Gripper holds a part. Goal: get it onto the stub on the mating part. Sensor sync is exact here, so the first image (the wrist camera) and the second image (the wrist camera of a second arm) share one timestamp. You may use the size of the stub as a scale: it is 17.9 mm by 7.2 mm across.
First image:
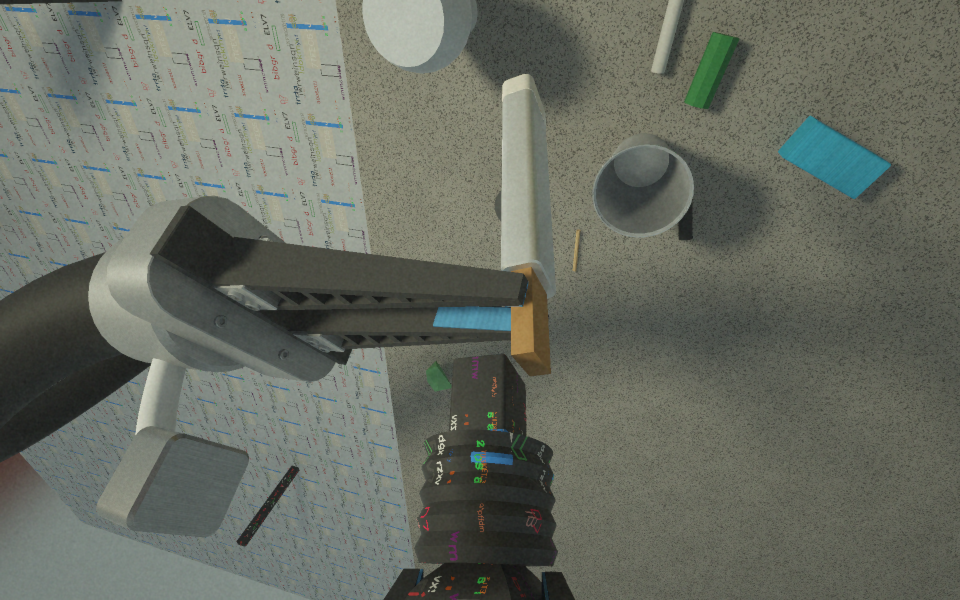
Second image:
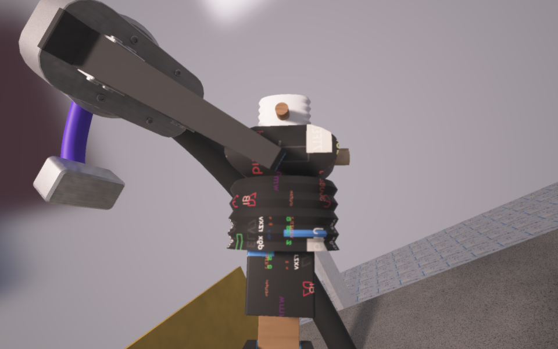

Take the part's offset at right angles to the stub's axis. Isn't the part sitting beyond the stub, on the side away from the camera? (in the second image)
No
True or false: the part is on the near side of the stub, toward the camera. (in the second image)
True
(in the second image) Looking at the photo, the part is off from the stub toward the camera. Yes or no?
Yes
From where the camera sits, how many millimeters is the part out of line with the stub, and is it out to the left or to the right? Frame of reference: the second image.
1.0 mm, to the right
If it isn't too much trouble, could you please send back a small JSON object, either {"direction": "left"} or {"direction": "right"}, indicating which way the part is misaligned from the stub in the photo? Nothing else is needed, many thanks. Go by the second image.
{"direction": "right"}
